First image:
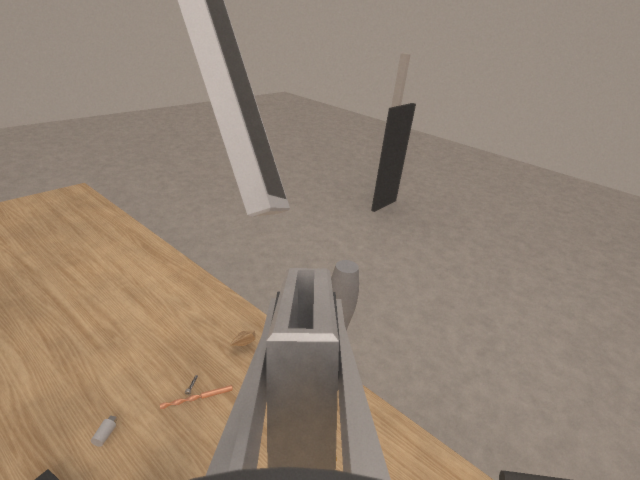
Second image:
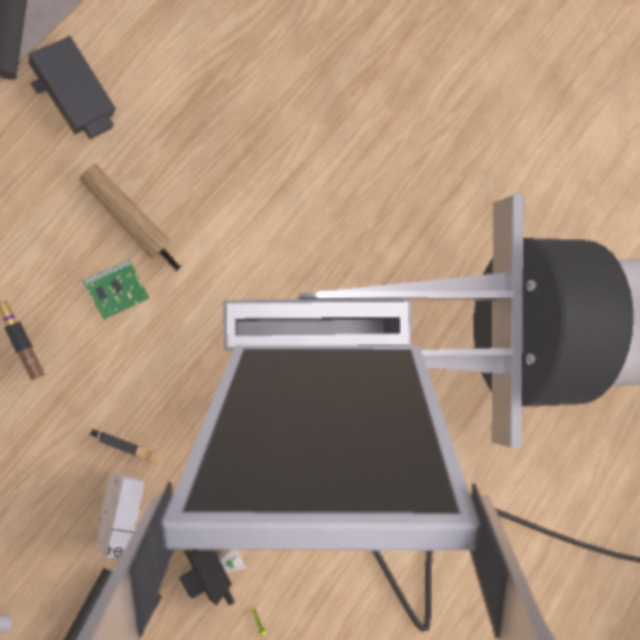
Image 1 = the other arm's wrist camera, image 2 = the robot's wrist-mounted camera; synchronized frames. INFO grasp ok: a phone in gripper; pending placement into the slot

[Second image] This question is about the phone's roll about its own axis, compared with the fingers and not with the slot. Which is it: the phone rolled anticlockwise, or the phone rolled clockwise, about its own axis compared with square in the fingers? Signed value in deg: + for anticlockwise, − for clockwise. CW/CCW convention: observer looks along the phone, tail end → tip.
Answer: 0
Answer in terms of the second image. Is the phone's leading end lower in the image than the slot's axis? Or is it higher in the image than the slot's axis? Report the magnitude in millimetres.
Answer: 12 mm lower
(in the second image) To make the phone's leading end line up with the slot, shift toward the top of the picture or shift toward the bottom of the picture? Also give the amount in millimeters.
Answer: 12 mm up
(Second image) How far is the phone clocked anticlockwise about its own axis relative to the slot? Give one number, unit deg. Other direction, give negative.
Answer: 0
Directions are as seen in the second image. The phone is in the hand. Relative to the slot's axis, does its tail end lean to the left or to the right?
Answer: Left
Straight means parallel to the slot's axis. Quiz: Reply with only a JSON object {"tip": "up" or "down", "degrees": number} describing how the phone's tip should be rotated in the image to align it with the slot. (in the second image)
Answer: {"tip": "down", "degrees": 18}
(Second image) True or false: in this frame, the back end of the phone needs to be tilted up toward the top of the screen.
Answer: True
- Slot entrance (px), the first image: (304, 292)
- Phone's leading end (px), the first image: (274, 212)
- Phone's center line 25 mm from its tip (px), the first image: (253, 149)
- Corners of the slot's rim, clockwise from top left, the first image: (298, 269), (314, 270), (313, 328), (287, 328)
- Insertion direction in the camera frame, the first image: [-0.02, 0.98, 0.18]
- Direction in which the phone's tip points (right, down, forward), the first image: [0.30, 0.95, 0.07]
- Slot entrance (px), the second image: (318, 326)
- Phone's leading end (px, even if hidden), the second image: (327, 353)
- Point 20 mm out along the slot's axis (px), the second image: (322, 324)
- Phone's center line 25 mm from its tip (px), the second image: (326, 375)
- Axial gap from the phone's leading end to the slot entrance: 32 mm
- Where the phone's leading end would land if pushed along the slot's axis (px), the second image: (320, 352)
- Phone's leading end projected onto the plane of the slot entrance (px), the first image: (274, 293)
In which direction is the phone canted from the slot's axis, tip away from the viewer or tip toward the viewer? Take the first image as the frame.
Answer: Toward
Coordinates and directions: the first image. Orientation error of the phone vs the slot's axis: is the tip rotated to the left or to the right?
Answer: Right
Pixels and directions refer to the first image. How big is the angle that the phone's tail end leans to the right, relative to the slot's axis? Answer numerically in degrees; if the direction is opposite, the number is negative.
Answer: -18
